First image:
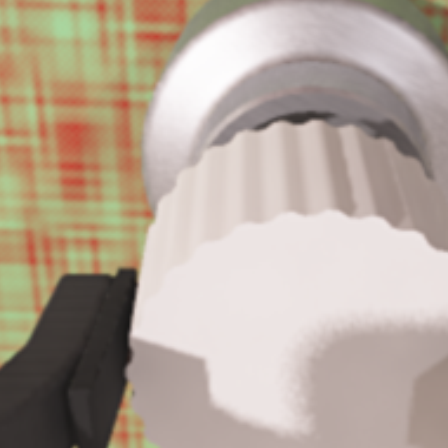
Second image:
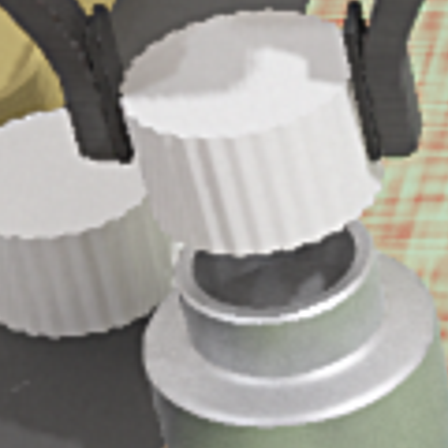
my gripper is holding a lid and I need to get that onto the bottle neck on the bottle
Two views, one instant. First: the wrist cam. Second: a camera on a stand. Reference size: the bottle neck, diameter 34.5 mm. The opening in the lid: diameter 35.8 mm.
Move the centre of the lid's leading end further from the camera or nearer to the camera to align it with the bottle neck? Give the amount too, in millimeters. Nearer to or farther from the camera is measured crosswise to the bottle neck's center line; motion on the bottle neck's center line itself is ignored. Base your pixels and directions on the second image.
Nearer, 2 mm
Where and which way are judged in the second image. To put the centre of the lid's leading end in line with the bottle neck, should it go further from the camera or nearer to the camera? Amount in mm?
Nearer, 2 mm
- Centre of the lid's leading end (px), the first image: (304, 269)
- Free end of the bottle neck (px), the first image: (312, 212)
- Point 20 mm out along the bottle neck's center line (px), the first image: (313, 278)
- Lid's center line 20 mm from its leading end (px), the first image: (314, 360)
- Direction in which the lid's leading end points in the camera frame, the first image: [-0.08, -0.55, 0.83]
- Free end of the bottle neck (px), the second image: (274, 257)
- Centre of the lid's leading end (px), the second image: (268, 188)
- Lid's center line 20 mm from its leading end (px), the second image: (243, 89)
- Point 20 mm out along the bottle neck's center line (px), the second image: (253, 165)
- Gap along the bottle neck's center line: 13 mm
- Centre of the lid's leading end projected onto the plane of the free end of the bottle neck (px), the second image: (282, 249)
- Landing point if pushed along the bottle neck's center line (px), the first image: (304, 226)
